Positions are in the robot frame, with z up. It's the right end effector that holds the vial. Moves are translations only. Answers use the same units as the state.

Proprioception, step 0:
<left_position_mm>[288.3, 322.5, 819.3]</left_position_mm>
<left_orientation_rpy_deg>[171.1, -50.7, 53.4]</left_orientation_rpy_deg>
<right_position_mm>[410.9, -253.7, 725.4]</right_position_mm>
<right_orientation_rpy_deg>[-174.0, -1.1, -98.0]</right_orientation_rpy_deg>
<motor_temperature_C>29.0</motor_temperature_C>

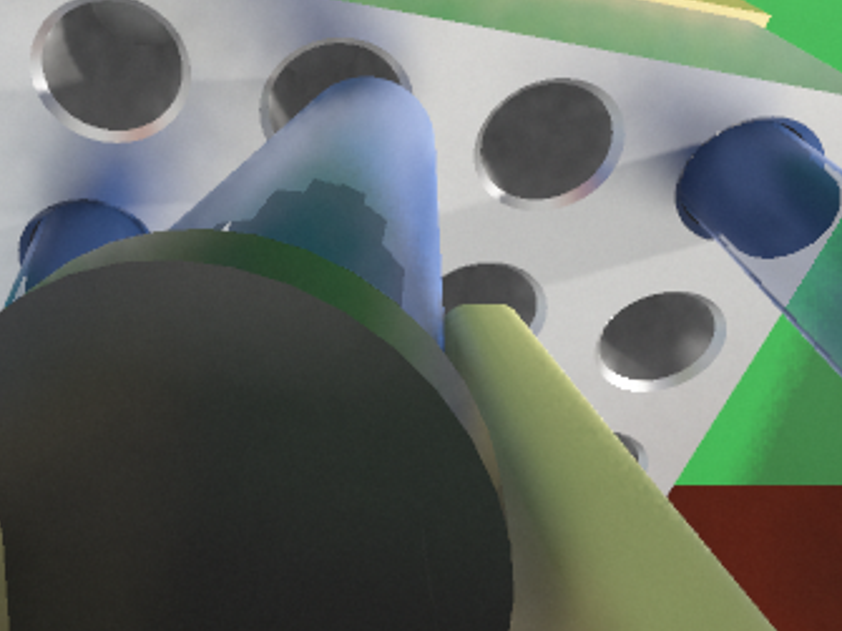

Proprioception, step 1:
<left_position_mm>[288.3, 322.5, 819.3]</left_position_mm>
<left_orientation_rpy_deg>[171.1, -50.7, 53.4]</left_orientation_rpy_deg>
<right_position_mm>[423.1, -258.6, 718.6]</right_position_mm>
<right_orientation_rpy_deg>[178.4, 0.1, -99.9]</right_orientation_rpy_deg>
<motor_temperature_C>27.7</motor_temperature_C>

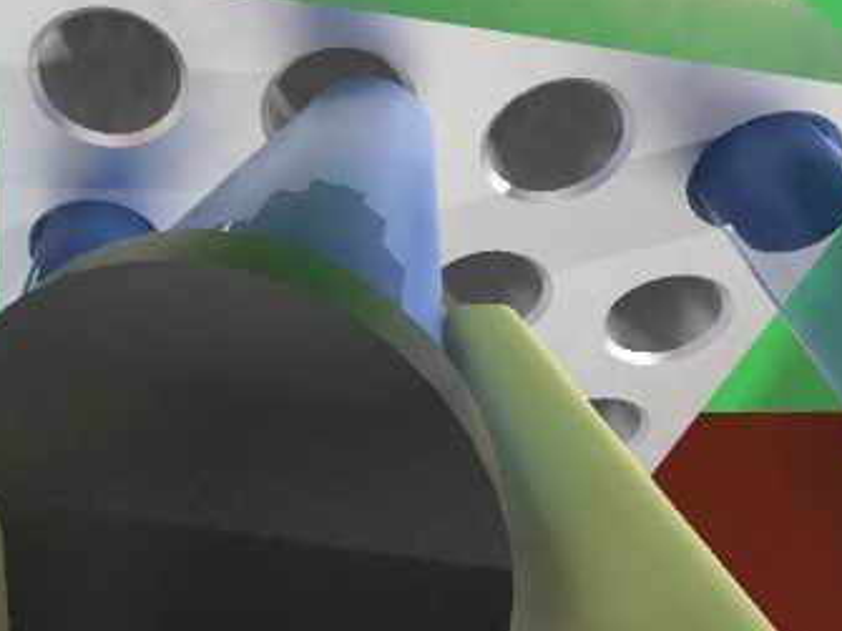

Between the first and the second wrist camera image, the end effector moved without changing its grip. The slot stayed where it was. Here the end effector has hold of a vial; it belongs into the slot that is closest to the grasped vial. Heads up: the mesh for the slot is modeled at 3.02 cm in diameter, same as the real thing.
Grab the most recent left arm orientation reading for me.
[171.1, -50.7, 53.4]

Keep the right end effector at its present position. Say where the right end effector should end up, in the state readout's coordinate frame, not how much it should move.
[423.1, -258.6, 718.6]

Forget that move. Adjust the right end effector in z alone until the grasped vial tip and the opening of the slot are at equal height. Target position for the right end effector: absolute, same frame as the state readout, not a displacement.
[423.1, -258.6, 710.9]
